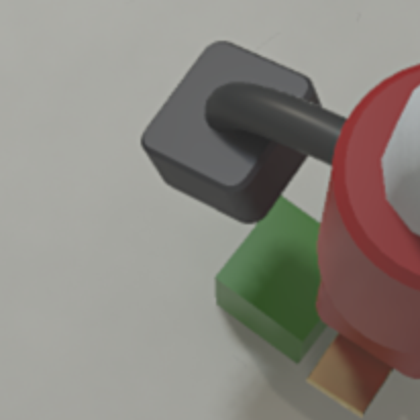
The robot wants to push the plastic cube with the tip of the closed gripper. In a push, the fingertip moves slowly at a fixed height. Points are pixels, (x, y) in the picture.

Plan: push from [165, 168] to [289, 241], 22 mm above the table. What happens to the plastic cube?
It slides, and turns clockwise by about 20° (seen from above).
